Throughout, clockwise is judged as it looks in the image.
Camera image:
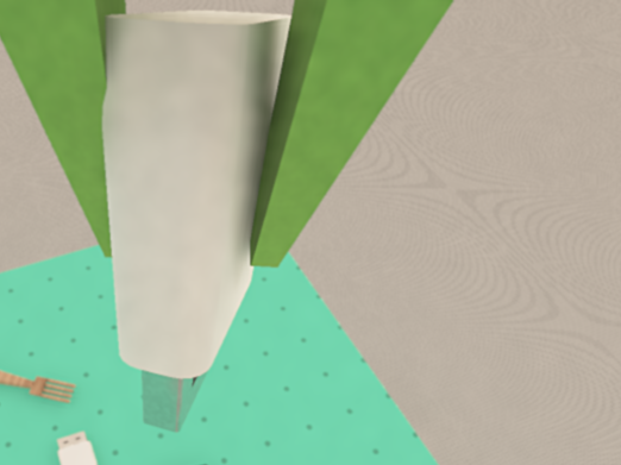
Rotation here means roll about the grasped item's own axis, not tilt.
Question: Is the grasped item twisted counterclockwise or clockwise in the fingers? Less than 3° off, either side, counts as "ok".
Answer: Clockwise
